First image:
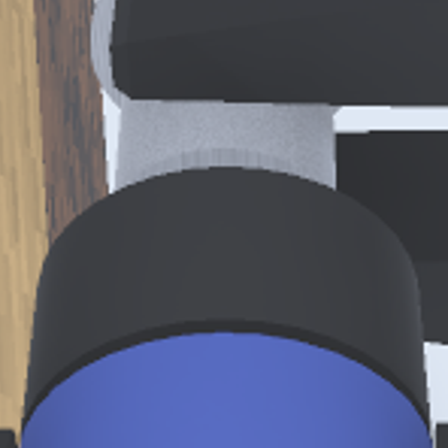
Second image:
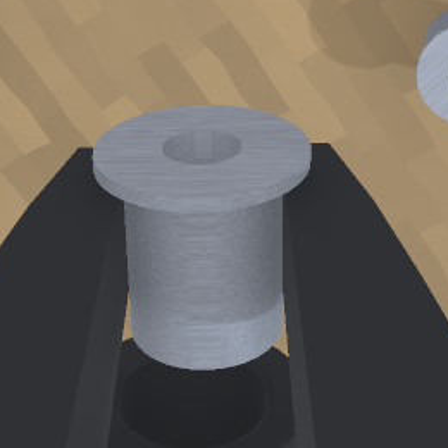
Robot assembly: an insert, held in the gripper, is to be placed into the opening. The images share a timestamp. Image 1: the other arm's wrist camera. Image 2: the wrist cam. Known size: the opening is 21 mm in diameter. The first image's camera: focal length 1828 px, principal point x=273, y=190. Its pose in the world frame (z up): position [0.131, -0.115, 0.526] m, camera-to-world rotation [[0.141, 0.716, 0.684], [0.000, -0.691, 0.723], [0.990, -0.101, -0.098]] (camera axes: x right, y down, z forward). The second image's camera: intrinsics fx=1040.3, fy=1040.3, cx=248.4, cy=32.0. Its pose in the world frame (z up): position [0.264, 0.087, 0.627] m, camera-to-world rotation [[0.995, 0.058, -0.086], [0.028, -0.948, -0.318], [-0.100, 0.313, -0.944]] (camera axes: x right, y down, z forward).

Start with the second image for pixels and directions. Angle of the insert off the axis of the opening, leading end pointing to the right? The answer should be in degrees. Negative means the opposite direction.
2
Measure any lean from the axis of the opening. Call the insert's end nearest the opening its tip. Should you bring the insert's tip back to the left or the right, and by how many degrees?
The left, 2°
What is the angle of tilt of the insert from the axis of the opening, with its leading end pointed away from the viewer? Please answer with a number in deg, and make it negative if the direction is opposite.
1
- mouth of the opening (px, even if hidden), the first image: x=228, y=302
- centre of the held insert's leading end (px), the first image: x=224, y=228
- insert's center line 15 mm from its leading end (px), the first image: x=227, y=115
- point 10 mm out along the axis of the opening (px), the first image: x=229, y=221
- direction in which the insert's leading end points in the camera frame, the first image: [0.00, 0.72, -0.69]
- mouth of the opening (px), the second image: x=193, y=392
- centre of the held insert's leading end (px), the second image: x=207, y=322
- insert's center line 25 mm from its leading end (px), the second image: x=202, y=156
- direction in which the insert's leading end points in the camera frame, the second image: [0.01, 0.95, 0.32]
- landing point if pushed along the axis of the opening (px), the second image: x=206, y=390
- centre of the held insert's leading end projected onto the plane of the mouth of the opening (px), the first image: x=223, y=316
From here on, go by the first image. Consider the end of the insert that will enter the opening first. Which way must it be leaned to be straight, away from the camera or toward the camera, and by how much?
Toward the camera, 2°
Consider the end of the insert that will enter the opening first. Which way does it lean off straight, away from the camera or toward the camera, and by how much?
Away from the camera, 2°
